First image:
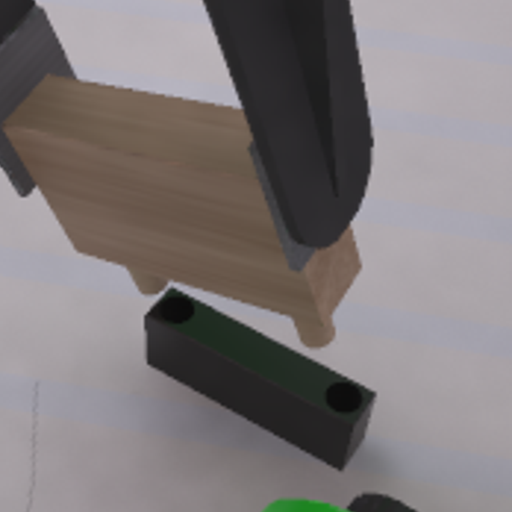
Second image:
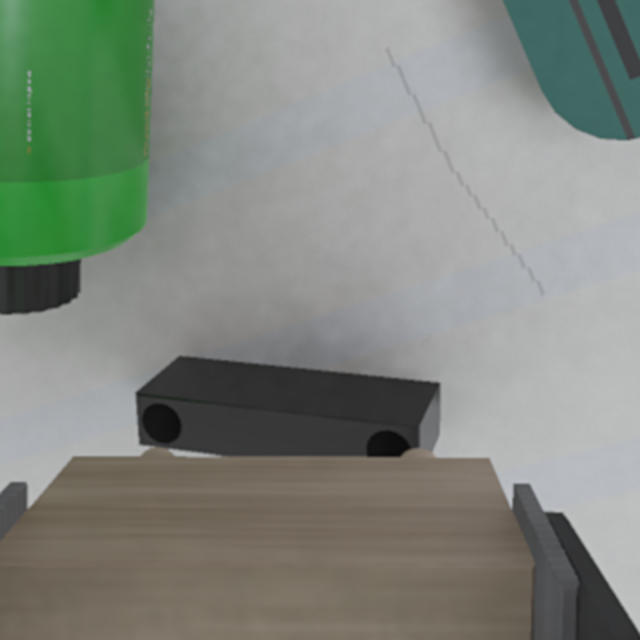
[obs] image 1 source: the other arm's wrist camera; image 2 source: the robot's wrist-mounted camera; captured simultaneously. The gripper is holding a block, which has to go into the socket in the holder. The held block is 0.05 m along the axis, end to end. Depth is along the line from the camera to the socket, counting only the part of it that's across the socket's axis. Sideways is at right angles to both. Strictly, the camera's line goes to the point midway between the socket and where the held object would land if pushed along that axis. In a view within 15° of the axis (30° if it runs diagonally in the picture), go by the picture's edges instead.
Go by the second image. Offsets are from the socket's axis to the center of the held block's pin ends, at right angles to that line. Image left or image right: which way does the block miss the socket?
Image right

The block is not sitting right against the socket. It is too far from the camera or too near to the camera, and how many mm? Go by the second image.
Too near to the camera, by 4.2 mm.

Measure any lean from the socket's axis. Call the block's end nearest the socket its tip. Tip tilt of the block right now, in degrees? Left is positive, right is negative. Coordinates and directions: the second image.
+8°

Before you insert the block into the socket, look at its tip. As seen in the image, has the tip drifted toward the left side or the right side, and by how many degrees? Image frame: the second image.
The left side, 8 degrees

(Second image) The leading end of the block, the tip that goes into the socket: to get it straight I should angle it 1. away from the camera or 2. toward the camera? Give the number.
2
